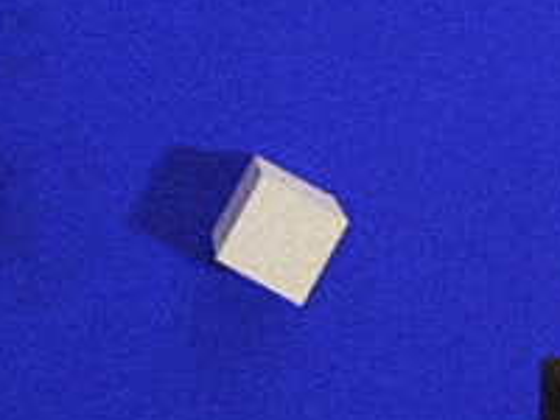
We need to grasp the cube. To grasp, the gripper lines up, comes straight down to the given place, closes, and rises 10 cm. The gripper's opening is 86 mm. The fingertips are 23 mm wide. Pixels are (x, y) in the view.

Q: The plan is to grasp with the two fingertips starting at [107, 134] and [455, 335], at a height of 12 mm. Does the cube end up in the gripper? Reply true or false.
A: true
